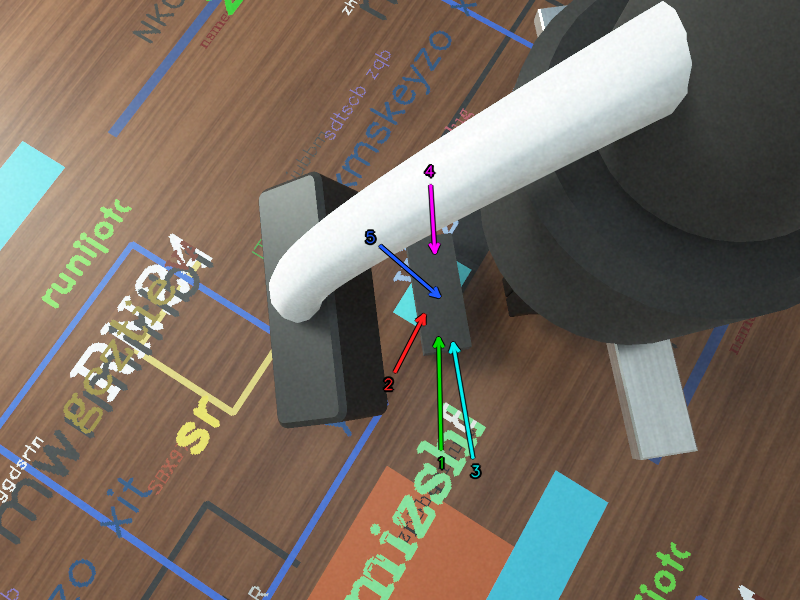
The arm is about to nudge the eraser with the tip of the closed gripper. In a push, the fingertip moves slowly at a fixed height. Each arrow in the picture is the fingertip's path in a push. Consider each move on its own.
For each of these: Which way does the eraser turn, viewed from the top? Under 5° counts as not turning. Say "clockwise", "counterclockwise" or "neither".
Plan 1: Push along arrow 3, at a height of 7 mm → neither
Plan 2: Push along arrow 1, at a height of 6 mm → neither
